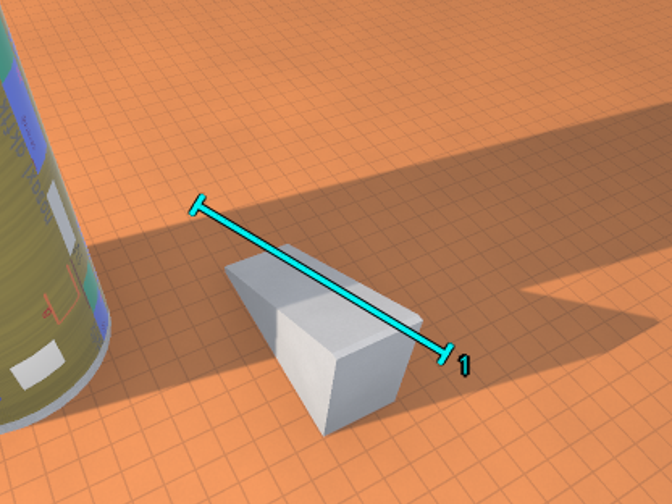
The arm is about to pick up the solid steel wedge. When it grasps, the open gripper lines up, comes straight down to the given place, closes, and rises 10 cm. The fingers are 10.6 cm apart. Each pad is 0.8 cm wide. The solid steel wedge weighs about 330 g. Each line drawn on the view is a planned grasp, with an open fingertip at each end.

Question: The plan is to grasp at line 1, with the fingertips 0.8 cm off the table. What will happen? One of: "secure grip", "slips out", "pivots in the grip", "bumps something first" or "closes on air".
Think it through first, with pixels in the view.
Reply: Open fingertips: [197, 204] and [445, 354]
Way in: clear.
The fingers overlap it by 1.4 cm from their tips.
They meet a corner or a slope.
That's too steep for friction to hold.
Answer: slips out
